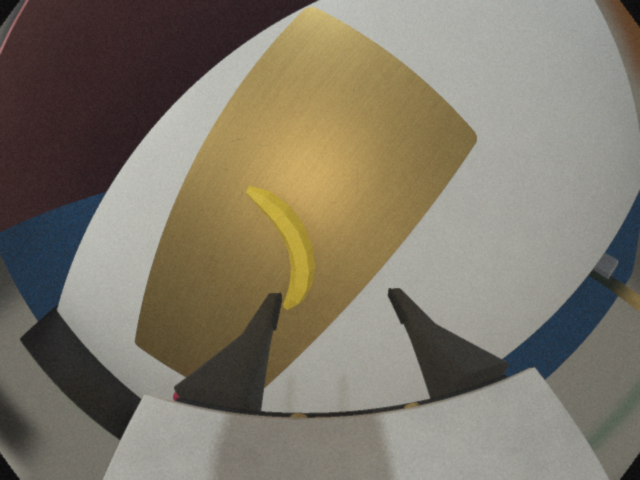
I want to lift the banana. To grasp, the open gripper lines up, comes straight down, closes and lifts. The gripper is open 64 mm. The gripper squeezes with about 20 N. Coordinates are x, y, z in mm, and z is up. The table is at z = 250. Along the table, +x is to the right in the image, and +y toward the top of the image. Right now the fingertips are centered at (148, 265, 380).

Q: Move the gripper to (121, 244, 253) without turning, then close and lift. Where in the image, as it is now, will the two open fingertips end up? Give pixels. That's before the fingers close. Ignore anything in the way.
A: (273, 248) and (330, 247)

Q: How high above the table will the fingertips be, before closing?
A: 3 mm

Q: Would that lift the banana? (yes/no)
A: yes
